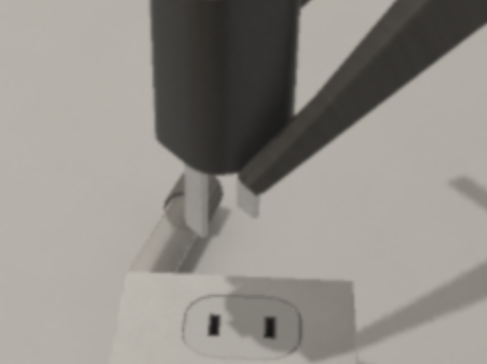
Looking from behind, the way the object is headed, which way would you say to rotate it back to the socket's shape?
Clockwise.

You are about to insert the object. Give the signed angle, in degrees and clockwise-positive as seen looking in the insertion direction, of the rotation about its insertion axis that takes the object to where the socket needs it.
+36.3°

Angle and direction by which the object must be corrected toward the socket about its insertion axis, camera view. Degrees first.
36.3° clockwise

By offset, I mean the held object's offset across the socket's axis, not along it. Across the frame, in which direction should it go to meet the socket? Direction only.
right

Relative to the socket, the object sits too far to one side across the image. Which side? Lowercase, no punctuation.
left

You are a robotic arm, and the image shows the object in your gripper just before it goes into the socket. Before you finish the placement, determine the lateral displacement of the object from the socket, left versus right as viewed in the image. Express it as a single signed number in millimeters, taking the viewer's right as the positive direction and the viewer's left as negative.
-4.7 mm

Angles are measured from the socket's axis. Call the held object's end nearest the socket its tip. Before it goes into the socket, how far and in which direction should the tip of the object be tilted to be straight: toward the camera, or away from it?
3.6° away from the camera

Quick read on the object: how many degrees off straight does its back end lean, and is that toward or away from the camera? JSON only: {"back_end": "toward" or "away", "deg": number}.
{"back_end": "away", "deg": 3.6}

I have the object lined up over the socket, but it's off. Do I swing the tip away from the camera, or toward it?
Away from the camera.
